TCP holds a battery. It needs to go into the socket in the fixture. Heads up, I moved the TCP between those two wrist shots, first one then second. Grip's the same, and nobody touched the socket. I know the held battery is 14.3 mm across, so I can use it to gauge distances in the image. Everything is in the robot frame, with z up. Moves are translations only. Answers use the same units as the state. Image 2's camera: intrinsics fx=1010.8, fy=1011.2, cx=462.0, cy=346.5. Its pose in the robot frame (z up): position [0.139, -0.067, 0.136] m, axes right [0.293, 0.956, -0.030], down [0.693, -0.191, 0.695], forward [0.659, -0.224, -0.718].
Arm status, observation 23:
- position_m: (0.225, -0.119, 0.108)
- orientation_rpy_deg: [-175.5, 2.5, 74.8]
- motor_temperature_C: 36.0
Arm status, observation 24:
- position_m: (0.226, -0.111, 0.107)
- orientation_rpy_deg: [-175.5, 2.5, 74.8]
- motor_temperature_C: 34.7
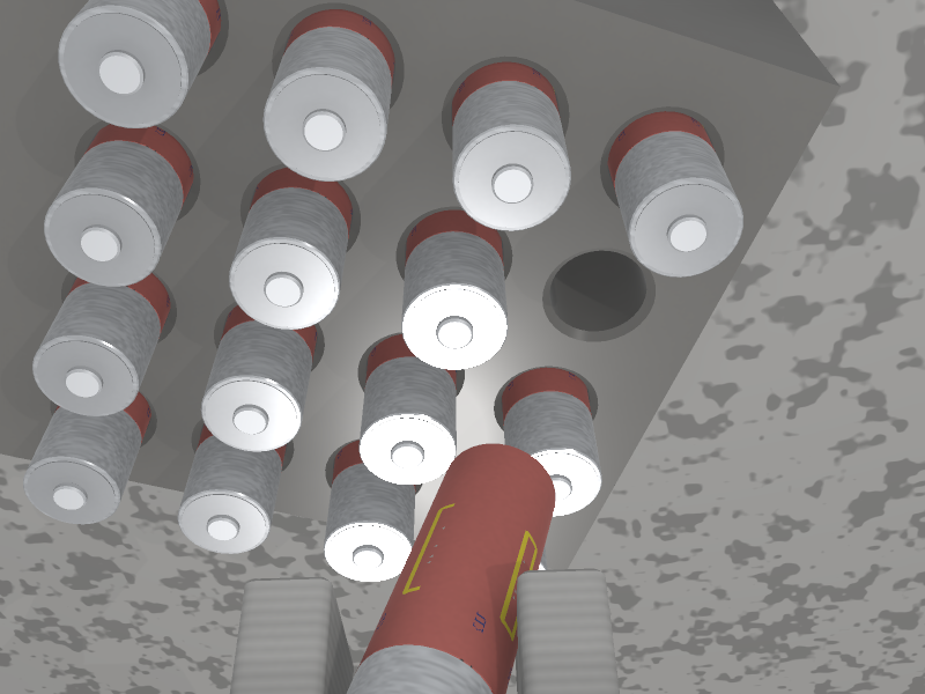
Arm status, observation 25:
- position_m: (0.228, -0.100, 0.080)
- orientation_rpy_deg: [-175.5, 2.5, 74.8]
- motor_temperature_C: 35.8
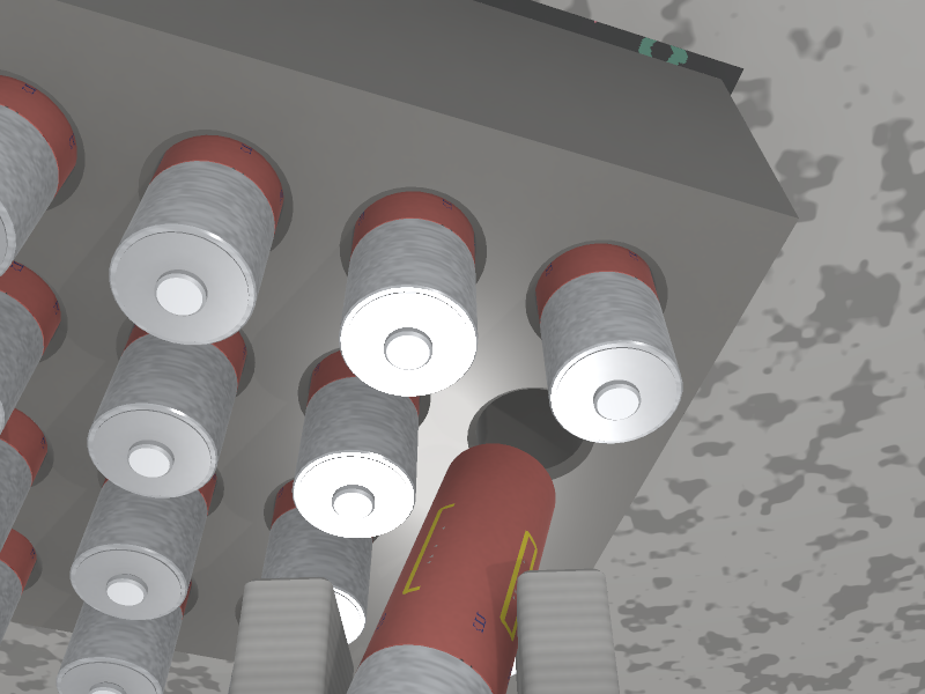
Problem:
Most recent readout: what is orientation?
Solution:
[-175.5, 2.5, 74.8]
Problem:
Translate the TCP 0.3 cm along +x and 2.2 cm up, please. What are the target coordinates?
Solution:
(0.231, -0.100, 0.102)
